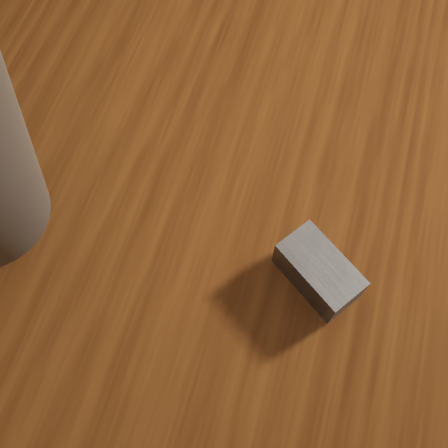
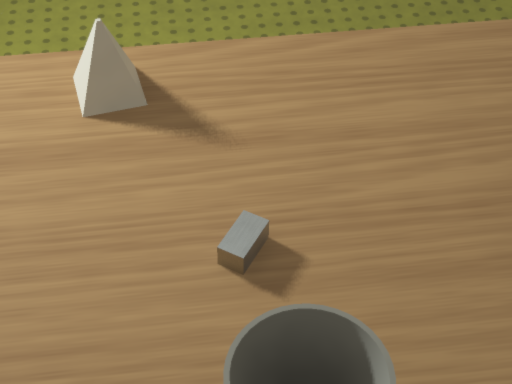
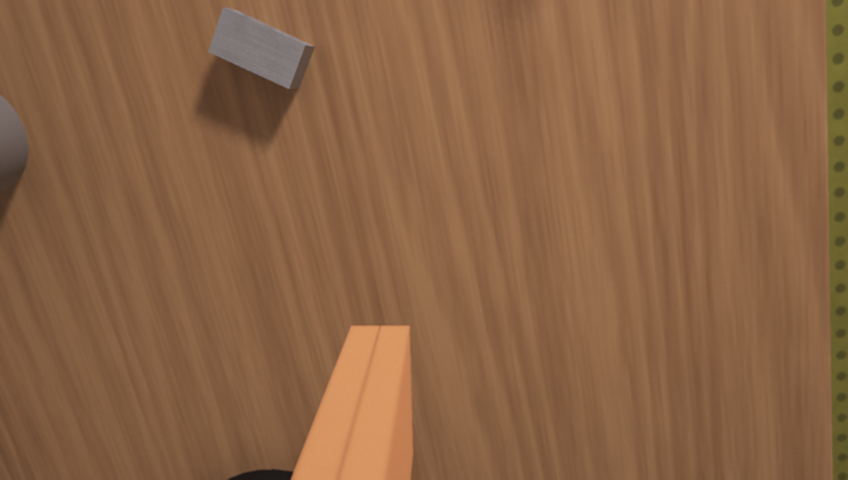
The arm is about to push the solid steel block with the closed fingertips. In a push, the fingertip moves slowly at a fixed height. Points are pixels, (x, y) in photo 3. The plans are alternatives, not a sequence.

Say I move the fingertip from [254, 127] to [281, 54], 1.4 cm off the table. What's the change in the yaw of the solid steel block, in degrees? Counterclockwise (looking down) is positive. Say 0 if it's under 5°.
54

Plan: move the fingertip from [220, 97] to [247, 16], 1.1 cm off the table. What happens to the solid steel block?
It slides, and turns clockwise by about 65° (seen from above).

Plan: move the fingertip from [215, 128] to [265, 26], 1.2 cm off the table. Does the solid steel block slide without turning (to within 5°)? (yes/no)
no

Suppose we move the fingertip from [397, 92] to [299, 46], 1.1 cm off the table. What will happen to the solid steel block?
It slides, and turns counterclockwise by about 10° (seen from above).
